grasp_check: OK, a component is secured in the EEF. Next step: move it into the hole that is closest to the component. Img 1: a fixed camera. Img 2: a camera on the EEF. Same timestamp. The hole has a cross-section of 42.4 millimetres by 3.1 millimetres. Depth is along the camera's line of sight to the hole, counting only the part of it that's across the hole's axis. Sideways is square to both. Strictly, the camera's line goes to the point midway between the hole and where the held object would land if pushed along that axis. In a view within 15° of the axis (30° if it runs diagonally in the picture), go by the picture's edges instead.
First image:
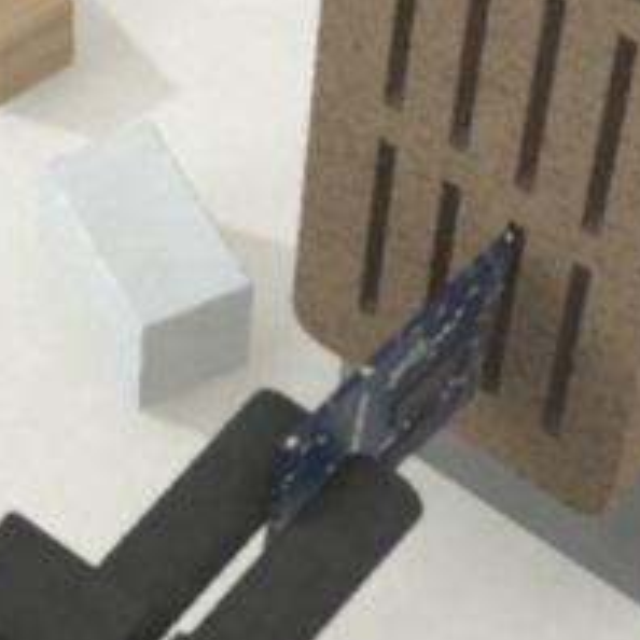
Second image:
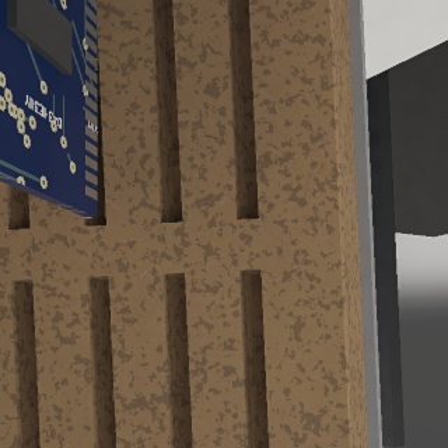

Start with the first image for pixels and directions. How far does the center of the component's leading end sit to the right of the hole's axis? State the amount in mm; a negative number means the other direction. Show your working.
Leading end at (490, 314), hole at (501, 312)
Gap along the axis ≈ 1.1 mm
Pushed straight in, it lands at (495, 308)
Its miss has a component of 7.4 px to the left
Scale that way ≈ 7.28 px/mm
Offset = 7.4 / 7.28 = 1.0 mm
Answer: -1.0

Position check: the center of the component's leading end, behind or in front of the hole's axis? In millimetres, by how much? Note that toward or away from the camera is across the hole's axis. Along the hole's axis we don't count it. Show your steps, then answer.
The first image: leading end at (490, 314), hole at (501, 312)
The second image: leading end at (92, 69), hole at (88, 73)
Let g be the gap along the axis, d the offset away from the first image's camera, and s the offset to the right in the first image
s ≈ -1.0 mm
In the first image it looks 1.2 mm out along the axis: 0.87 g + 0.5 d = 1.2
In the second image it looks -0.8 mm across the axis (down is positive): -0.92 d + 0.39 s = -0.8
Solving: g = 1.1 mm, d = 0.4 mm
Answer: 0.4 mm behind

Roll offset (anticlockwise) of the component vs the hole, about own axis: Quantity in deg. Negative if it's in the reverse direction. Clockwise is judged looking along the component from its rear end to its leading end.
-3
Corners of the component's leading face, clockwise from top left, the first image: (505, 230), (514, 237), (476, 393), (467, 386)
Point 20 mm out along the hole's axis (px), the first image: (416, 408)
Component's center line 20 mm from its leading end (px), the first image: (396, 404)
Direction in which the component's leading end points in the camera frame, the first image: [0.65, -0.63, 0.43]
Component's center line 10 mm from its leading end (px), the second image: (57, 36)
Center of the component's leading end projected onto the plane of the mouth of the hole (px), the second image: (96, 72)

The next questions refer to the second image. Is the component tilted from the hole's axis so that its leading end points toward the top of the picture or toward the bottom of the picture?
Down

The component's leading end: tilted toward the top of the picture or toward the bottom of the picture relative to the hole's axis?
Down

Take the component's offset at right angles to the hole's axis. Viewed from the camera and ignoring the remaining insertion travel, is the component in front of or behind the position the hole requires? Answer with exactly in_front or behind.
in_front

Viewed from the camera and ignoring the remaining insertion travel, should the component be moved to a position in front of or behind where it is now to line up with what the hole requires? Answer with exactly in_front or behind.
behind
